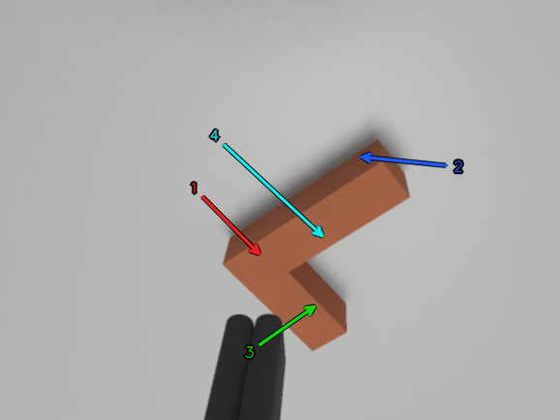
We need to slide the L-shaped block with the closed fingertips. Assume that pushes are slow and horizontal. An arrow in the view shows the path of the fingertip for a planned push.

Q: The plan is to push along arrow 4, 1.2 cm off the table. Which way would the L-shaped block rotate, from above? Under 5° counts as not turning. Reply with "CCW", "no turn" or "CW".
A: CW
